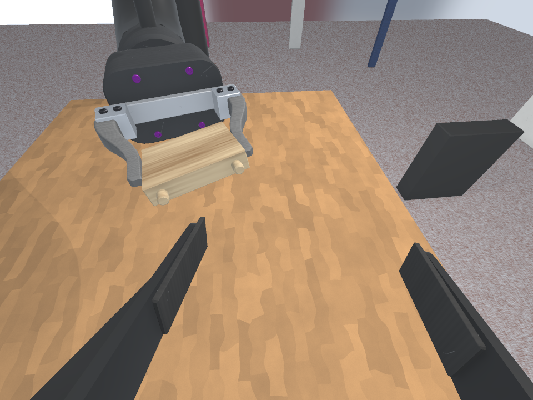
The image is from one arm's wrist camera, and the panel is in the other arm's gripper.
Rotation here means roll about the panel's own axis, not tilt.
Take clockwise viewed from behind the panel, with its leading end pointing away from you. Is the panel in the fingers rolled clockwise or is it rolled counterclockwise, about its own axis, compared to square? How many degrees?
clockwise, 7°

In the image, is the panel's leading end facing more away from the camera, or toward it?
toward

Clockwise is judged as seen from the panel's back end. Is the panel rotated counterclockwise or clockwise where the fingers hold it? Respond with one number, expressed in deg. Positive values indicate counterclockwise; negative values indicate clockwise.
-7

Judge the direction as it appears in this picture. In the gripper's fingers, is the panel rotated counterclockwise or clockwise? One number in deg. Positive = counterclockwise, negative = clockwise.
7

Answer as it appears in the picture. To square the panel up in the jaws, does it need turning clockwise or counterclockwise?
clockwise
